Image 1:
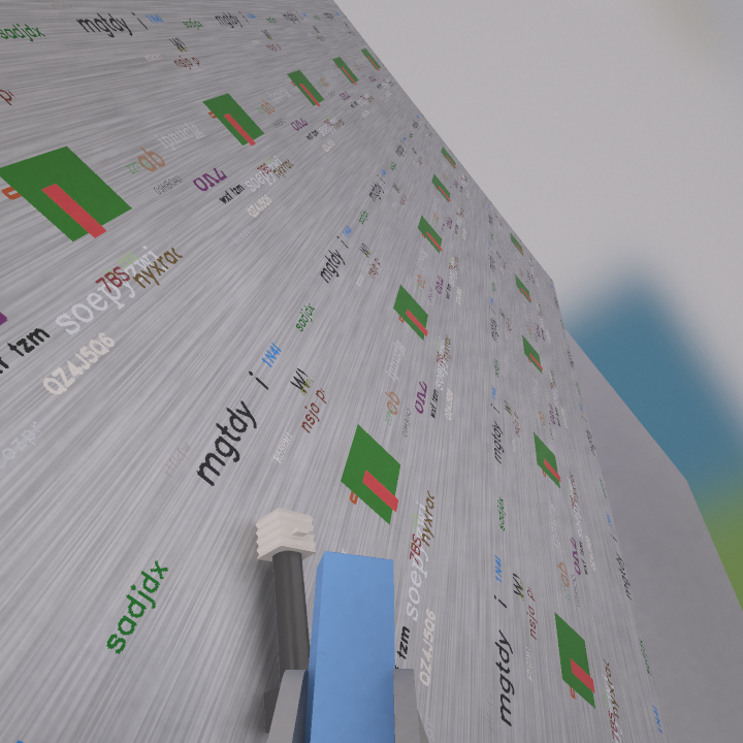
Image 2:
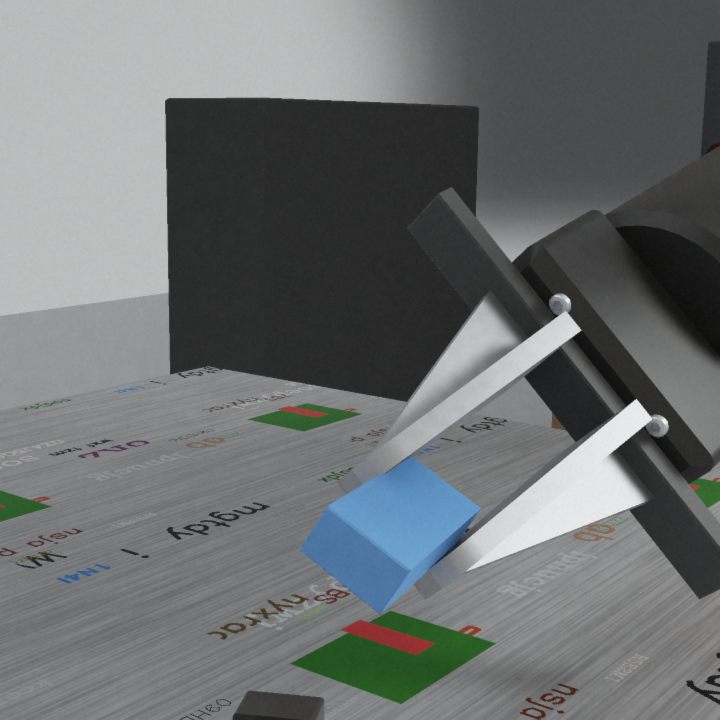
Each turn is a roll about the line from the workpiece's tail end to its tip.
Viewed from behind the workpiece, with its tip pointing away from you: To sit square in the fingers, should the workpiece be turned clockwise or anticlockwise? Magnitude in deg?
anticlockwise, 17 degrees
